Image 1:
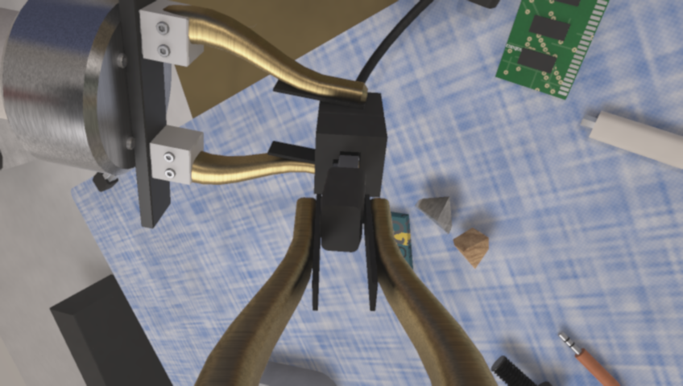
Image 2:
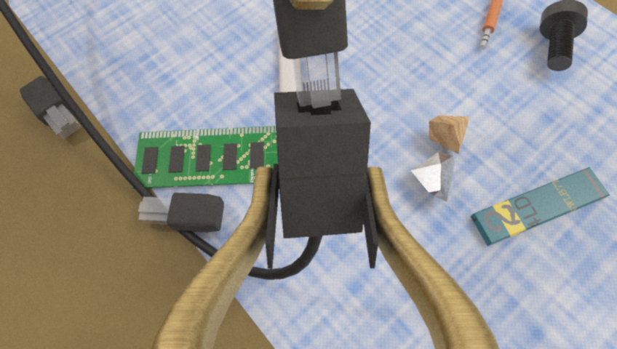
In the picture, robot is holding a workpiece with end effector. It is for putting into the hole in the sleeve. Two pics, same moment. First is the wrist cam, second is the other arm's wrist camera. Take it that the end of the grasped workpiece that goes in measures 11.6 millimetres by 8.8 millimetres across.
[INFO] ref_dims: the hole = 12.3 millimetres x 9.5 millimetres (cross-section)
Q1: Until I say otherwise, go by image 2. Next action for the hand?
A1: Tilt the workpiece's back end 6 degrees right and 5 degrees to the far side, pivoting on its leading end. Twist it 2 degrees clockwise, as seen from its back end. Then guide it straight in.

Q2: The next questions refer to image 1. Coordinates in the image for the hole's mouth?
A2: x=349, y=166

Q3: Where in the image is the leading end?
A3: x=349, y=170

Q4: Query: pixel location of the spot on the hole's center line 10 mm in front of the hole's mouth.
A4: x=349, y=182

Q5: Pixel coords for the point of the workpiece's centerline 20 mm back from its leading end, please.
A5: x=344, y=198

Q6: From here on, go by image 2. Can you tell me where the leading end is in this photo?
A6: x=318, y=98

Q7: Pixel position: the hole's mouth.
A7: x=318, y=106

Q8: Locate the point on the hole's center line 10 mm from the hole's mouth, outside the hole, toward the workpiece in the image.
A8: x=318, y=72

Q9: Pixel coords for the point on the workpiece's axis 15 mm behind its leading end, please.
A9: x=313, y=47

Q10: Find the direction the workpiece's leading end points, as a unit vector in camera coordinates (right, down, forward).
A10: [0.11, 0.79, 0.61]

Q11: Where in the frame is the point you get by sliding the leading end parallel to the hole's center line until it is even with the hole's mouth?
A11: x=318, y=106

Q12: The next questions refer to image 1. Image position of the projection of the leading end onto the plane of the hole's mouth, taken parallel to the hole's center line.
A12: x=349, y=166
